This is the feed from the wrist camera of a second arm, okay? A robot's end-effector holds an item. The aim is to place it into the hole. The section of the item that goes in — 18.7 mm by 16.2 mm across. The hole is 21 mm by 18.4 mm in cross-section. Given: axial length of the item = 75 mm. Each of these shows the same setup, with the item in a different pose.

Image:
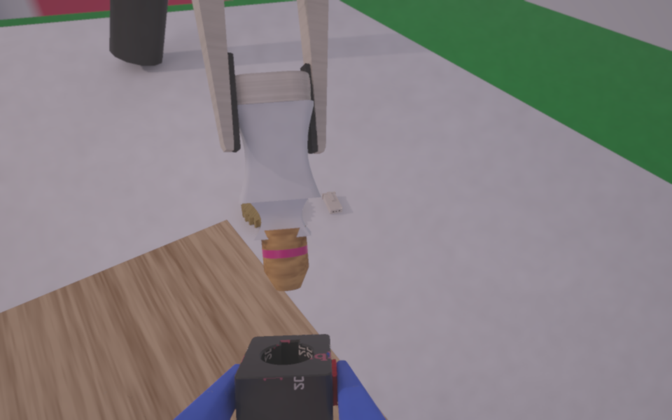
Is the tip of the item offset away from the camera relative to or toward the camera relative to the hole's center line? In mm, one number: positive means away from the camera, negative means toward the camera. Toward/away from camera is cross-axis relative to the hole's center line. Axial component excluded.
3.8
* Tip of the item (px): (288, 287)
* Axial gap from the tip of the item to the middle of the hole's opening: 22.3 mm

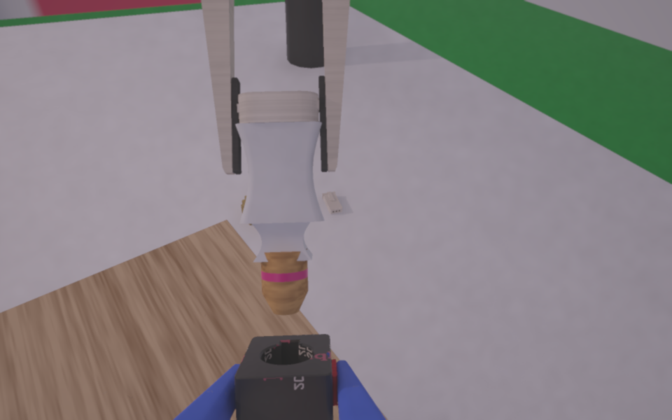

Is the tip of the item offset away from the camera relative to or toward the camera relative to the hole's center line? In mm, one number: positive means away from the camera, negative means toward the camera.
0.0

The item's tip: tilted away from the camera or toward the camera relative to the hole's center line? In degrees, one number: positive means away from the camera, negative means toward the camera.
0
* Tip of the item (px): (286, 311)
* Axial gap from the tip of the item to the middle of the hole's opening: 15.0 mm

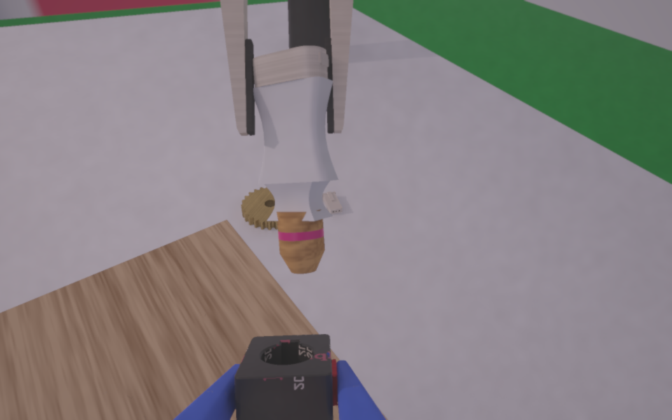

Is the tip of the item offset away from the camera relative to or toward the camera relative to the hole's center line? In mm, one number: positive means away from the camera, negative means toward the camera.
2.8

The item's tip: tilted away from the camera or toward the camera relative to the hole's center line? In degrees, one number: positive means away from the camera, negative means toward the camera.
2
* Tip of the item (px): (303, 270)
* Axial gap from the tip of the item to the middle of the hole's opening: 28.5 mm

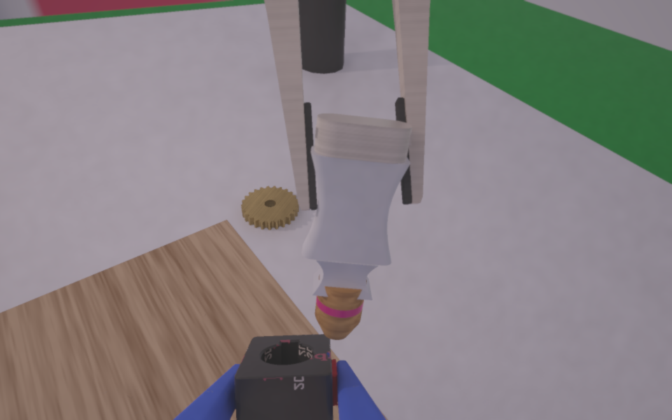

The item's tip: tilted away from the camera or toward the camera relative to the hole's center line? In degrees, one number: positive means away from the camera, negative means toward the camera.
20
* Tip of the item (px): (335, 331)
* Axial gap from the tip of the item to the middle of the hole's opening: 7.0 mm

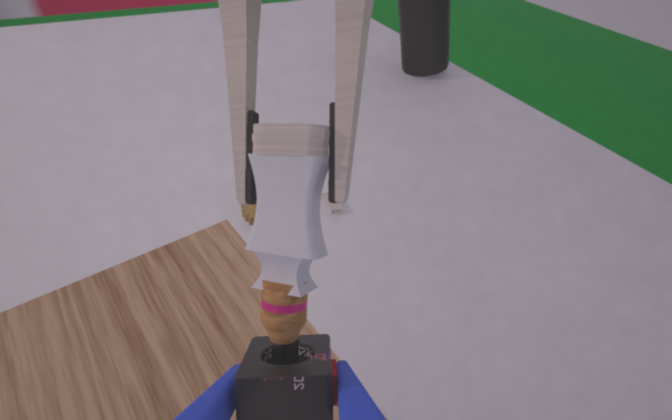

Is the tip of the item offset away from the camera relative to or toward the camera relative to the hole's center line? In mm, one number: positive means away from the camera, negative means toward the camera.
1.4

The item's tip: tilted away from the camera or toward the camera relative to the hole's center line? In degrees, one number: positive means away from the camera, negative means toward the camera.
4
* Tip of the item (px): (283, 338)
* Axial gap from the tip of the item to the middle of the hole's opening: 4.7 mm

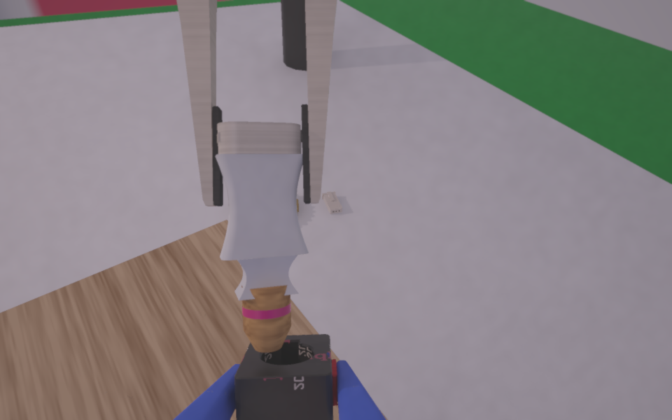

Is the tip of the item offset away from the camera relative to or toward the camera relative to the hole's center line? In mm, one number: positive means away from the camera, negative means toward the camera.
-4.5

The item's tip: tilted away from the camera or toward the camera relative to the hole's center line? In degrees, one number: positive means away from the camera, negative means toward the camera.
0
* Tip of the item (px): (268, 347)
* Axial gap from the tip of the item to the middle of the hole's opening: 4.4 mm

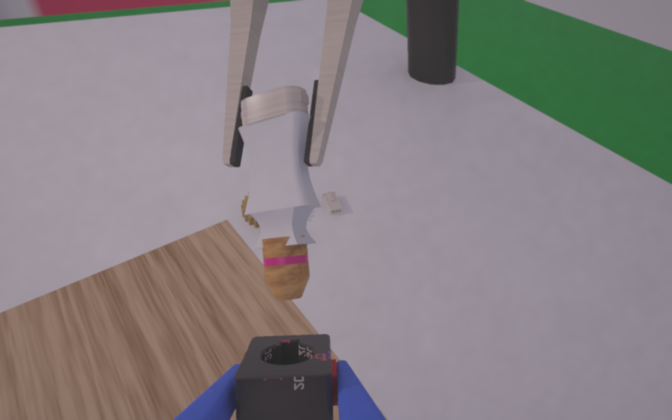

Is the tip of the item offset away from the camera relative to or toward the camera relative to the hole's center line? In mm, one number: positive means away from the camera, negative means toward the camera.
3.1

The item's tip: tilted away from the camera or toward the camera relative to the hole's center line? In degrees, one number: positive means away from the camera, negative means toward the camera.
-9
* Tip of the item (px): (289, 298)
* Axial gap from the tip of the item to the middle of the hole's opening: 18.6 mm

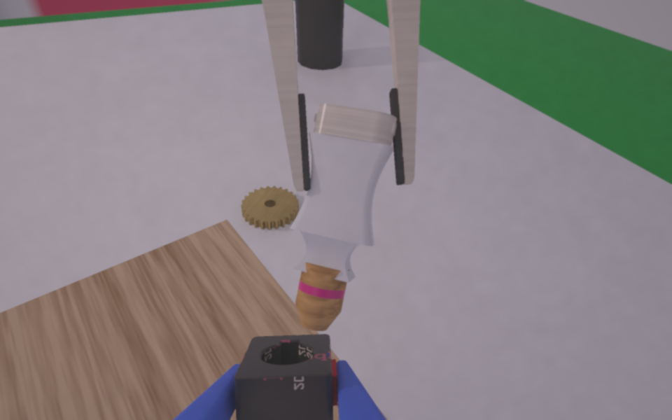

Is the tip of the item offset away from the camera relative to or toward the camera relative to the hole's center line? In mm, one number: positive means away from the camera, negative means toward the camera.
-3.7

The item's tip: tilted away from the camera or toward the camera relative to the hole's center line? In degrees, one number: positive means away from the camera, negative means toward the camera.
0
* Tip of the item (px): (314, 326)
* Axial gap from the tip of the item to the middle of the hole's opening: 10.3 mm
